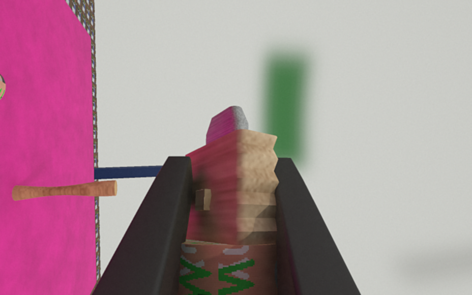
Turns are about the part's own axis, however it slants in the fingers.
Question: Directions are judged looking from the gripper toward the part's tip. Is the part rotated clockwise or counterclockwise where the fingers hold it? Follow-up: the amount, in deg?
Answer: 32° clockwise

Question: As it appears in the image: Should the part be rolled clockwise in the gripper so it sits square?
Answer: no

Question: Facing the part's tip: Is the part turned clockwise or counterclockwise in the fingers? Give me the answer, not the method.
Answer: counterclockwise

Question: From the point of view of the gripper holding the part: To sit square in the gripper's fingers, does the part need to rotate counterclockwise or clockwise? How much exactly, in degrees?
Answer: 32° counterclockwise
